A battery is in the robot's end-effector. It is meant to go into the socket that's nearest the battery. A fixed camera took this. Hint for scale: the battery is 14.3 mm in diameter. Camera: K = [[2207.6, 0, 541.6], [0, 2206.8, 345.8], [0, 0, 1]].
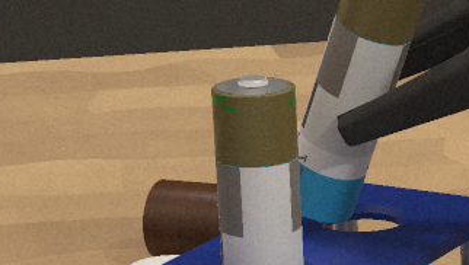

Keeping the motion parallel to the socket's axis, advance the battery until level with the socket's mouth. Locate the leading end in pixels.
(316, 225)

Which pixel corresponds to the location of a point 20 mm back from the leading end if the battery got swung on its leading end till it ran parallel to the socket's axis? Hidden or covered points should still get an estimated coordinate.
(311, 99)

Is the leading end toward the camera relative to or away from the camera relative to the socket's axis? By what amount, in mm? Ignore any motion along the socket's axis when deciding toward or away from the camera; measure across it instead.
4 mm toward

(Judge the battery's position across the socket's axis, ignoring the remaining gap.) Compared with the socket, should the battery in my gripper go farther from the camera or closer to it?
It should go farther from the camera.

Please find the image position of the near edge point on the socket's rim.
(363, 229)

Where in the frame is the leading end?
(315, 204)

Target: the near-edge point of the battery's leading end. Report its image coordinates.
(313, 221)

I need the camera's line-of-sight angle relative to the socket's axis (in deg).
73

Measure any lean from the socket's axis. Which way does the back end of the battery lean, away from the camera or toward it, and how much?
Toward the camera, 12 degrees.

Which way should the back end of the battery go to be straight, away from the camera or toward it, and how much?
Away from the camera, 12 degrees.

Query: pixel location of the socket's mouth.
(362, 217)

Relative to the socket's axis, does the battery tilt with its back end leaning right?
yes

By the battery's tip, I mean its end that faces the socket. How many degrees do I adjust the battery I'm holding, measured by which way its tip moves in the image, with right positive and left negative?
18°

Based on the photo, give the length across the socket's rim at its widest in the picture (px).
79

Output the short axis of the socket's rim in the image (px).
23
